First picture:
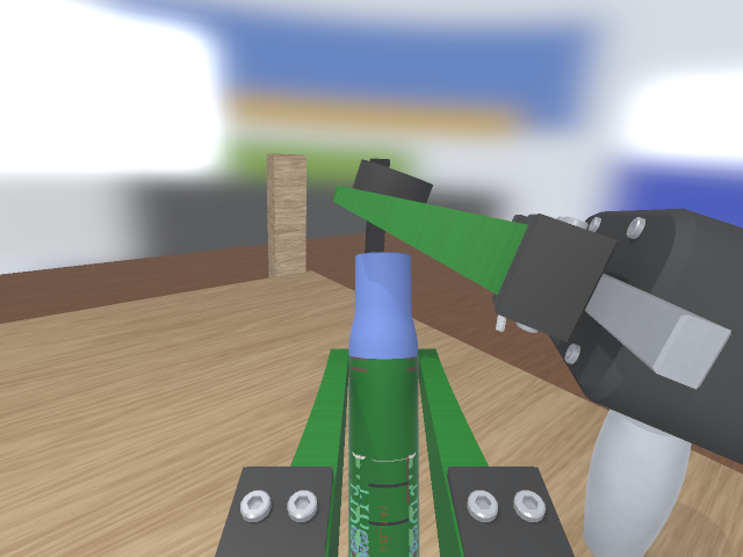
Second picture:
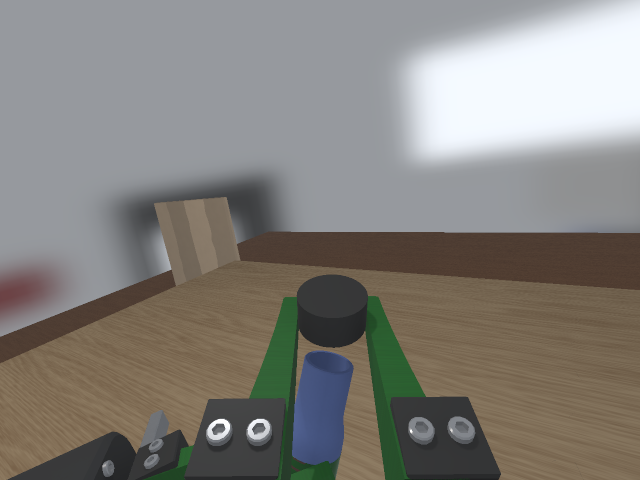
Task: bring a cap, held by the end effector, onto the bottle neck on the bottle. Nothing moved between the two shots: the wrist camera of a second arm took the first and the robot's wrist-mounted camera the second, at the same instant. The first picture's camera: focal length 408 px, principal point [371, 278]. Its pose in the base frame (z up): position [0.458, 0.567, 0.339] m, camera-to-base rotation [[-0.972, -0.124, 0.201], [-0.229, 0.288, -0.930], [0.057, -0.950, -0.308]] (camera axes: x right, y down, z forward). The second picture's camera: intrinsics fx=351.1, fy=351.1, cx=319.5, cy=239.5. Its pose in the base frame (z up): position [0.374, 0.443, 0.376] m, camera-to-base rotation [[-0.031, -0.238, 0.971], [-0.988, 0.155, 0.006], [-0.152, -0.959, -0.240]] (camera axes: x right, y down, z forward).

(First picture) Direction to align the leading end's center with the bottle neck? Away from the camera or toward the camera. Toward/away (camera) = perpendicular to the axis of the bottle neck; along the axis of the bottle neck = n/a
Away
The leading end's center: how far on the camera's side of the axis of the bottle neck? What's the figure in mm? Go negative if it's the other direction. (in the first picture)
1.9
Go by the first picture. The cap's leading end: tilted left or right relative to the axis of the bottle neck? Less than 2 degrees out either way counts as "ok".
Left
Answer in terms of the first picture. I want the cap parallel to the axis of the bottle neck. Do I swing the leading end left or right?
Right
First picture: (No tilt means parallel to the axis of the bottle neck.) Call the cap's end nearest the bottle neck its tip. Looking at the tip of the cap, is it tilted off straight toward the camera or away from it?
Away
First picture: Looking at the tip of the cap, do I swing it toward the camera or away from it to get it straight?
Toward
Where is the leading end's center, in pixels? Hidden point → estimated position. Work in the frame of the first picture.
[383, 210]
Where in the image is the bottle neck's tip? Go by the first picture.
[383, 255]
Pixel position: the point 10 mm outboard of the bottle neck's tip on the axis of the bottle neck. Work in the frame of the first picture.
[383, 223]
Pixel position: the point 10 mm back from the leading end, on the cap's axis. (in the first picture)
[395, 178]
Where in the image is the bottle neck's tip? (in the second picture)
[329, 361]
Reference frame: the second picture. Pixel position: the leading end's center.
[331, 323]
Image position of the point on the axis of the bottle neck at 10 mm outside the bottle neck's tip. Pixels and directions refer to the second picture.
[335, 333]
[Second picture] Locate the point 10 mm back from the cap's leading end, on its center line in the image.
[332, 299]
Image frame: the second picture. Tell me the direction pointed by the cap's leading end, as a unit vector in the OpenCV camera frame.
[0.01, 0.88, 0.48]
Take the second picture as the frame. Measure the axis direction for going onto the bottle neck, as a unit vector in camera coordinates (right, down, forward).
[-0.20, 0.98, 0.09]
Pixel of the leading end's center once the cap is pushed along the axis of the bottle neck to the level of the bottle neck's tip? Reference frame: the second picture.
[324, 361]
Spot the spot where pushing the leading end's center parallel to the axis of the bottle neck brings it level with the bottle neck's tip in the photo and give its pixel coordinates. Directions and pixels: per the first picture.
[384, 254]
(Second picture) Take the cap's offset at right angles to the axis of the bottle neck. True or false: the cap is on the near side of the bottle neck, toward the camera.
True
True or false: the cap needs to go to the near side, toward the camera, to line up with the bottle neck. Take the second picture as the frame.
False
